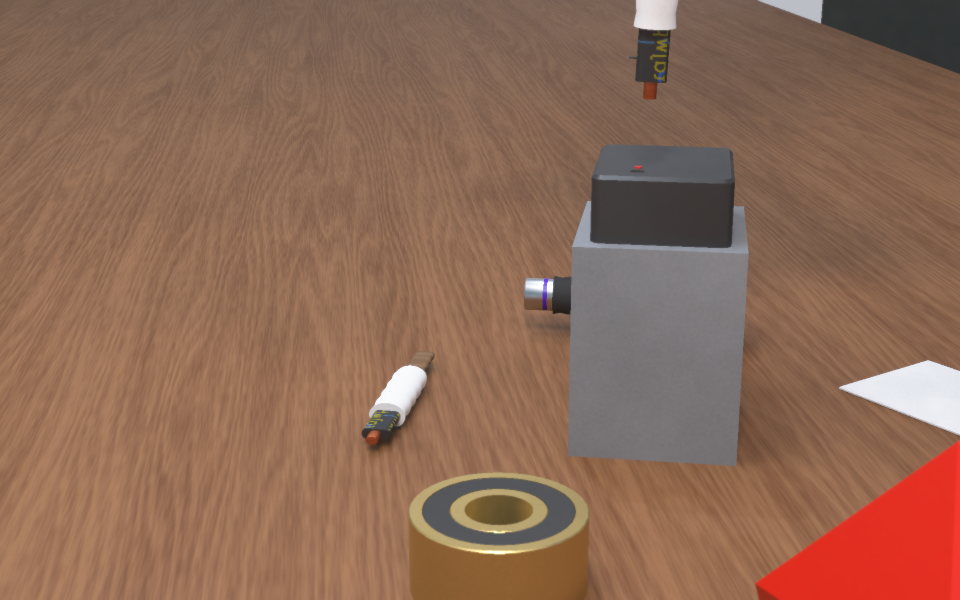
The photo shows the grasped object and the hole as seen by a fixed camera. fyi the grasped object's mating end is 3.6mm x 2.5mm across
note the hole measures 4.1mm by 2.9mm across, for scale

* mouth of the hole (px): (637, 171)
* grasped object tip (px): (649, 98)
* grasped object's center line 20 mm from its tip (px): (655, 22)
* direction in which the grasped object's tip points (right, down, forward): [-0.03, 0.92, 0.39]
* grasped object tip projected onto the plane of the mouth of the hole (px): (646, 177)
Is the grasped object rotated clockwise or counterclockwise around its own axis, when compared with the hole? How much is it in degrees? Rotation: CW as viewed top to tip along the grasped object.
Can't tell exactly from this view: somewhere between 4 degrees clockwise and 30 degrees counterclockwise. I'd look again from closer, or from another side.
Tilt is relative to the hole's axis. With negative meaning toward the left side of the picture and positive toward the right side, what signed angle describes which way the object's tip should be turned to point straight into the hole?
+2°
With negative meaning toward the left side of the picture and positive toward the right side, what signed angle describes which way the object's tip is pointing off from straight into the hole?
-2°
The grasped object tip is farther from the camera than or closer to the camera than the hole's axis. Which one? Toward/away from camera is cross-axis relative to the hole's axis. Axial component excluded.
closer
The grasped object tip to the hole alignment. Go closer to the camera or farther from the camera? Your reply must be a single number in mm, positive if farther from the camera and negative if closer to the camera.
8
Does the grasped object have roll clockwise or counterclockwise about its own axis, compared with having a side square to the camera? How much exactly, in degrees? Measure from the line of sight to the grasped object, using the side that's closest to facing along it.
Can't tell exactly from this view: somewhere between 7 degrees clockwise and 28 degrees counterclockwise. I'd look again from closer, or from another side.
